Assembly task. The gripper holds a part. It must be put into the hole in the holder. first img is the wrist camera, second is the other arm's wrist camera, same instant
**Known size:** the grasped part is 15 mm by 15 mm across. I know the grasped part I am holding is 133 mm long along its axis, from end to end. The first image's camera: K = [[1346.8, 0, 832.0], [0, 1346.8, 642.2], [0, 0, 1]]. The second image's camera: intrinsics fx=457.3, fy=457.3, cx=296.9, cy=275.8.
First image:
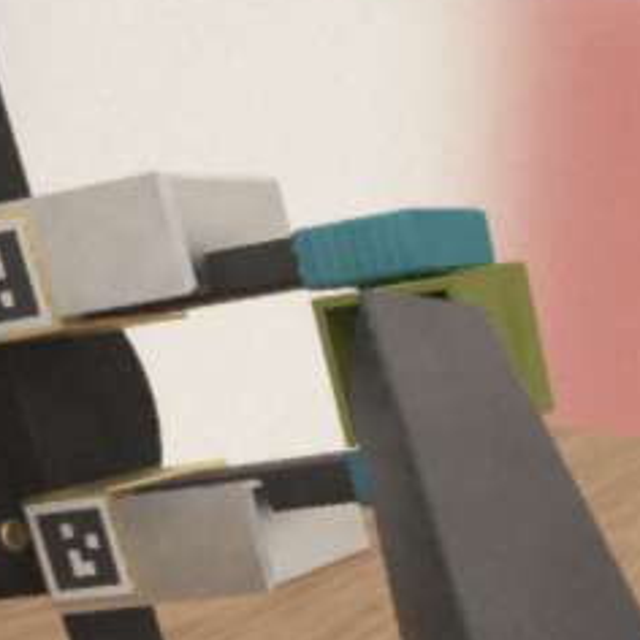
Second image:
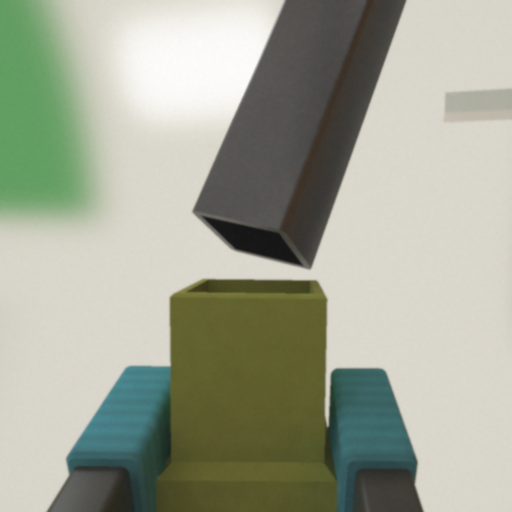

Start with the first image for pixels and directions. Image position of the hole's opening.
[399, 363]

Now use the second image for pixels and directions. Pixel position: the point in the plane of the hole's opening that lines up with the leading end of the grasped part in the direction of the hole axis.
[254, 282]

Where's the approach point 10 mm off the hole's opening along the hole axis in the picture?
[255, 214]

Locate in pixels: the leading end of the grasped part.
[254, 242]

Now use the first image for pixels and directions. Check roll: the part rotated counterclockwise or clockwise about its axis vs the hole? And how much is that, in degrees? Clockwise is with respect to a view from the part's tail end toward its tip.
21° clockwise

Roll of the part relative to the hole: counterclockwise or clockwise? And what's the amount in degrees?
21° clockwise

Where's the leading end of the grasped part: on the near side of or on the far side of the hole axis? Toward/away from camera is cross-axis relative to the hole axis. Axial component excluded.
Near side

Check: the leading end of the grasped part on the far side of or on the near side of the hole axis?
Near side

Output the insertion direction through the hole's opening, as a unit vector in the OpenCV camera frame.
[0.00, -0.26, 0.96]

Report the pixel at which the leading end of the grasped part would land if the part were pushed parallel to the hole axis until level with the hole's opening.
[432, 354]

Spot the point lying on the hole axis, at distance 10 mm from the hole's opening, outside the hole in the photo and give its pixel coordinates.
[374, 368]

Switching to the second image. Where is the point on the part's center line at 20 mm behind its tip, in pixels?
[298, 129]

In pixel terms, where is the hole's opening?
[255, 285]

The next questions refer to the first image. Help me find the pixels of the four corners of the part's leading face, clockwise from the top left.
[359, 287], [488, 306], [472, 421], [347, 407]

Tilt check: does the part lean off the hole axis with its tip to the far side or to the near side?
Far side

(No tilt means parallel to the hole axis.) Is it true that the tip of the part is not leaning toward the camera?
Yes

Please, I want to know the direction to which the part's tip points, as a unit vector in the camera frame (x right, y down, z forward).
[-0.36, -0.50, 0.79]

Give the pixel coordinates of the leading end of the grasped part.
[418, 356]

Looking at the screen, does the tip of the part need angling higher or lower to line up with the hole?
Lower

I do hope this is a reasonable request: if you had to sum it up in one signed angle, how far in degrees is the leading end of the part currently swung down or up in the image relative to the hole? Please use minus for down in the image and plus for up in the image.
+20°

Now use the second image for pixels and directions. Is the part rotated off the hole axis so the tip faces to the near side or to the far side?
Near side

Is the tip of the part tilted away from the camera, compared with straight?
No
